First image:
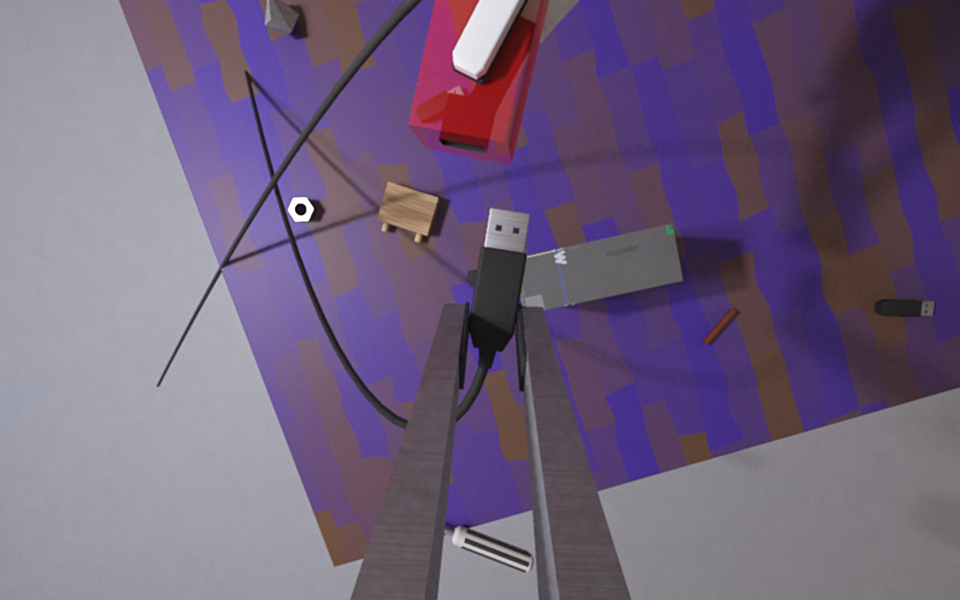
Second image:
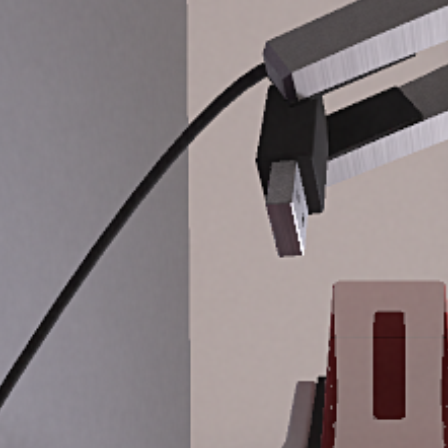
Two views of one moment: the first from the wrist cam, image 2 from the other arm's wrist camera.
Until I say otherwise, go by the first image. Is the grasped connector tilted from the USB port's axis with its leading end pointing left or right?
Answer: left
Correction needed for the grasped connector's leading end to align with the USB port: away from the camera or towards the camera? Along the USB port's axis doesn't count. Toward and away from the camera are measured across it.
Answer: towards
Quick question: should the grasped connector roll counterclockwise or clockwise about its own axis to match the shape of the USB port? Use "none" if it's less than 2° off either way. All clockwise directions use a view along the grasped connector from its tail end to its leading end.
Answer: counterclockwise
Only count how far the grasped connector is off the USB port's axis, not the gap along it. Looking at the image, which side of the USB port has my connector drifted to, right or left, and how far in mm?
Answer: Right, 17.2 mm
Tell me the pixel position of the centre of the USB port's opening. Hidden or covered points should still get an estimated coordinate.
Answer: (462, 146)
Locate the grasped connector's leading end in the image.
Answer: (510, 211)
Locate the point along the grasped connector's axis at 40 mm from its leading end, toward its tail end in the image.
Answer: (489, 340)
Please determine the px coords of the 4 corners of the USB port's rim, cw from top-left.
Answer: (438, 138), (484, 147), (487, 153), (442, 145)
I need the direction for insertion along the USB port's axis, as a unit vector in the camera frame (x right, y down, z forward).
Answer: [0.22, -0.97, -0.05]
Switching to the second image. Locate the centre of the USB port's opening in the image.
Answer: (389, 339)
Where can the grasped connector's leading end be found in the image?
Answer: (285, 230)
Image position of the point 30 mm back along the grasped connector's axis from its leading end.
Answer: (297, 130)
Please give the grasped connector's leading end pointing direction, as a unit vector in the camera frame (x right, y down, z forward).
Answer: [0.01, 0.65, -0.76]
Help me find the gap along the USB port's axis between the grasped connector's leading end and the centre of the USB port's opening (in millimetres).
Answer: 11.4 mm
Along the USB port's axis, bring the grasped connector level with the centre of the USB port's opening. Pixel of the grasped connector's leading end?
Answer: (278, 273)
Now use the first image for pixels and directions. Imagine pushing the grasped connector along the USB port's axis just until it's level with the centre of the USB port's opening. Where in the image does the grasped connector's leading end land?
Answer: (518, 174)
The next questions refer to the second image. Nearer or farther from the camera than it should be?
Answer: nearer
